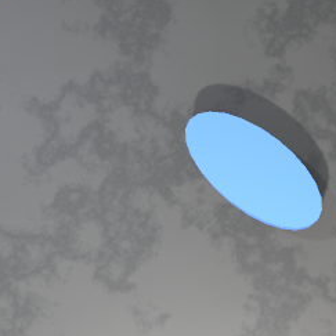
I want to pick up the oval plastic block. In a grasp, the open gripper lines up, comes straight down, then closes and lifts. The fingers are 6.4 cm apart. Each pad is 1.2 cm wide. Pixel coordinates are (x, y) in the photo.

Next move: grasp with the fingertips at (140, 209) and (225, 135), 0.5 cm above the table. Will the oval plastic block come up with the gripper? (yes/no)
no
